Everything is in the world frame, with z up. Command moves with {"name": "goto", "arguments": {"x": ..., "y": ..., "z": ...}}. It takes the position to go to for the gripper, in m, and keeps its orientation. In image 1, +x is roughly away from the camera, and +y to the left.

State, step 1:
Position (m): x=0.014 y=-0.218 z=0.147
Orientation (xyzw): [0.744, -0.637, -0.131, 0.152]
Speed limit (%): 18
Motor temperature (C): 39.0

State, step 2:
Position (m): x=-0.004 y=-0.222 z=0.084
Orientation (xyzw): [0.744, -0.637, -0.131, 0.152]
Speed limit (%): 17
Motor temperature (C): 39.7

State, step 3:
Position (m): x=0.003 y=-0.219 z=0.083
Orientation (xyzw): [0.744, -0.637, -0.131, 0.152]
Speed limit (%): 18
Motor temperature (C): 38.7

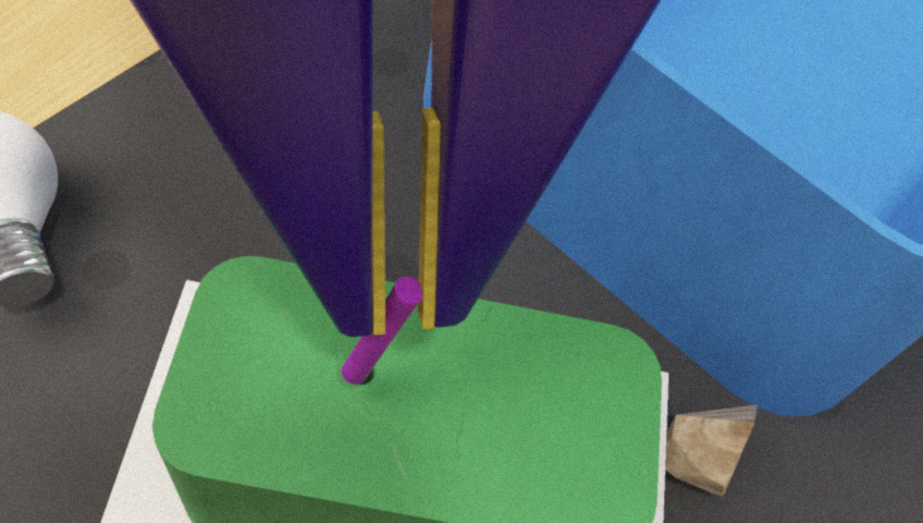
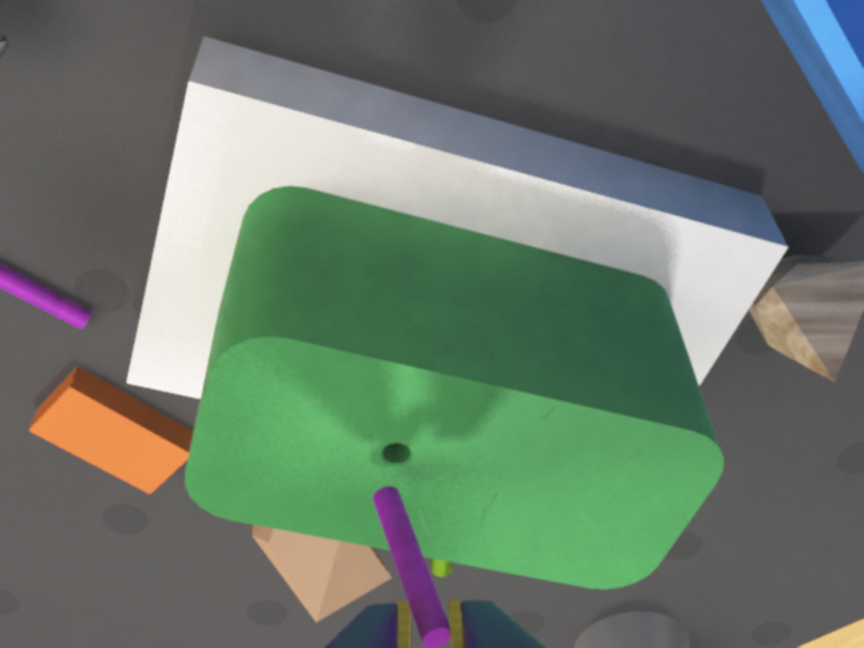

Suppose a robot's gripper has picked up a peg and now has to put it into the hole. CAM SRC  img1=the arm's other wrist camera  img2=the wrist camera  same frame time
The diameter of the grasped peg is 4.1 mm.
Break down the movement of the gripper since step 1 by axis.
x=-0.011 y=-0.001 z=-0.064
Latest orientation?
[0.744, -0.637, -0.131, 0.152]
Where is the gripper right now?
x=0.003 y=-0.219 z=0.083
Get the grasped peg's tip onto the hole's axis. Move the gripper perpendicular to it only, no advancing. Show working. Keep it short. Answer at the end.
Now at x=0.003 y=-0.219 z=0.083
Move by x=0.003 y=-0.001 z=0.000
x: 0.003 + 0.003 = 0.006
y: -0.219 - 0.001 = -0.220
z: 0.083 + 0.000 = 0.083
Answer: {"name": "goto", "arguments": {"x": 0.006, "y": -0.220, "z": 0.083}}
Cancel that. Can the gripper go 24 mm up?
{"name": "goto", "arguments": {"x": 0.003, "y": -0.219, "z": 0.107}}
